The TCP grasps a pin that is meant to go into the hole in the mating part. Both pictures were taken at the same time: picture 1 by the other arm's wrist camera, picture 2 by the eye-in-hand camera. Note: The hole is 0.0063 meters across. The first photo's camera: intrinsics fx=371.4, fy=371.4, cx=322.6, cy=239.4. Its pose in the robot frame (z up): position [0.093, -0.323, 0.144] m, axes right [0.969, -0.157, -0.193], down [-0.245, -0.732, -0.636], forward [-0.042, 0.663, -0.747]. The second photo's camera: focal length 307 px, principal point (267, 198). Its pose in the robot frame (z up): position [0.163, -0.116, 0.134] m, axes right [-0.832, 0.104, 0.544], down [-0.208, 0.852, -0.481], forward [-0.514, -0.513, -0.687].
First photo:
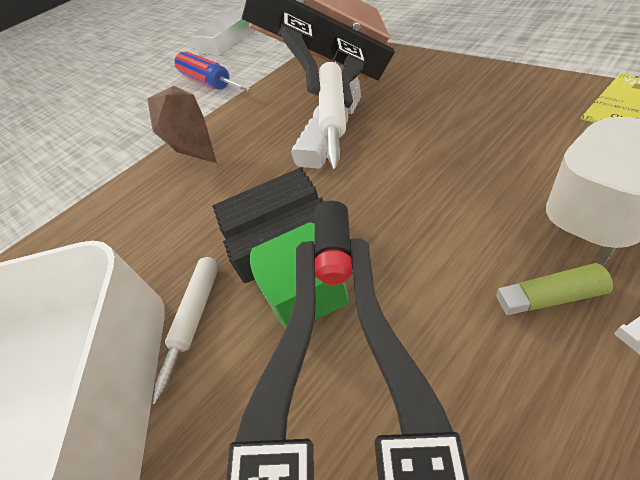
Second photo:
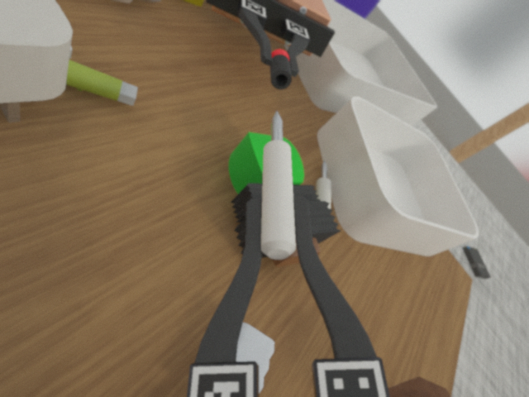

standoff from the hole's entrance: 22 mm
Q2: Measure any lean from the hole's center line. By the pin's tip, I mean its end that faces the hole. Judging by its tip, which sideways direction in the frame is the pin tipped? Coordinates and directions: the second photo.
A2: Right
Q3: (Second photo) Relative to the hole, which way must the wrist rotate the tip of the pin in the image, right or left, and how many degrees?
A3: Left, 2 degrees
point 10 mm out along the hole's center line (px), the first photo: (330, 186)
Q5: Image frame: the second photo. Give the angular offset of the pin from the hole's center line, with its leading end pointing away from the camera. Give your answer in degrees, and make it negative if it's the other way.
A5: -4
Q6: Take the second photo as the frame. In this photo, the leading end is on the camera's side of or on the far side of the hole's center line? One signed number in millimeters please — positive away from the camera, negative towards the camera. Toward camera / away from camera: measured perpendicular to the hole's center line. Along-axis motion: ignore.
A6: 3
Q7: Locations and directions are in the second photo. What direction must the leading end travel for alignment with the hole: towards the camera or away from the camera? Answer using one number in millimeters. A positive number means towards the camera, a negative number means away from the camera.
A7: 3
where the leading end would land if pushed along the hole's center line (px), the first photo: (336, 218)
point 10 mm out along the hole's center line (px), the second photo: (282, 90)
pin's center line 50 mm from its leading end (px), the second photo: (277, 201)
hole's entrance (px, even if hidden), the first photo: (331, 210)
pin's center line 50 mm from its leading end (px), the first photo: (331, 93)
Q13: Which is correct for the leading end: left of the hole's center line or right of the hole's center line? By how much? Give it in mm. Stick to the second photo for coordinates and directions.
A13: left, 3 mm
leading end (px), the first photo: (334, 168)
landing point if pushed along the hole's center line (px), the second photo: (274, 86)
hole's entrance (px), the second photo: (281, 80)
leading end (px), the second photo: (276, 111)
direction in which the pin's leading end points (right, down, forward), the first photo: [0.01, 0.78, -0.63]
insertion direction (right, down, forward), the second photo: [-0.02, -0.75, 0.66]
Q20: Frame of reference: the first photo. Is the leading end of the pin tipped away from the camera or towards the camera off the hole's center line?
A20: towards
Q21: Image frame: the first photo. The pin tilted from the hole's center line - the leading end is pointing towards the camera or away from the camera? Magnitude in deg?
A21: towards, 4 degrees
